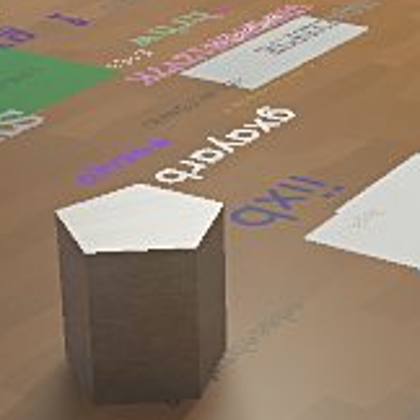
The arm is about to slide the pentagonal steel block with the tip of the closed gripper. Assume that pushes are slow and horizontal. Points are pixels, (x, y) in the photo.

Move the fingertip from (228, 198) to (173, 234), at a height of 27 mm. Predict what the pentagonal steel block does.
It slides along with almost no turn.
